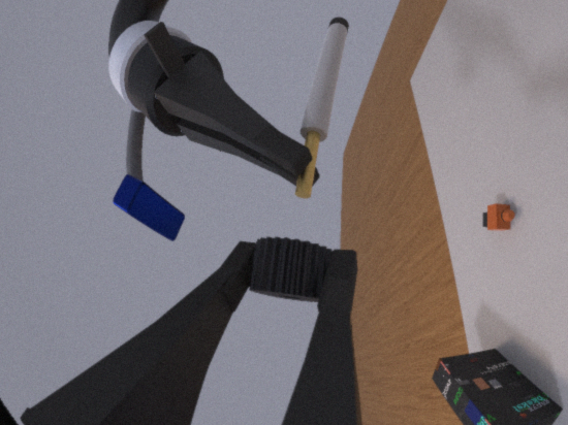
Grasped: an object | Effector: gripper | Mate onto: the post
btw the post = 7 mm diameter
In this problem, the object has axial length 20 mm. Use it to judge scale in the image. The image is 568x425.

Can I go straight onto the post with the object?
Yes. It's lined up and straight, so push it straight on.
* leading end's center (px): [295, 248]
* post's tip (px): [302, 195]
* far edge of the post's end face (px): [302, 198]
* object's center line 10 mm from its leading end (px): [292, 273]
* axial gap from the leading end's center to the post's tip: 24 mm
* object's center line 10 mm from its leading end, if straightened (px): [292, 273]
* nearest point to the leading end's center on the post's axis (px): [295, 248]
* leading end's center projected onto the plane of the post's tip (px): [302, 195]
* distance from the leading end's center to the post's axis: 0 mm
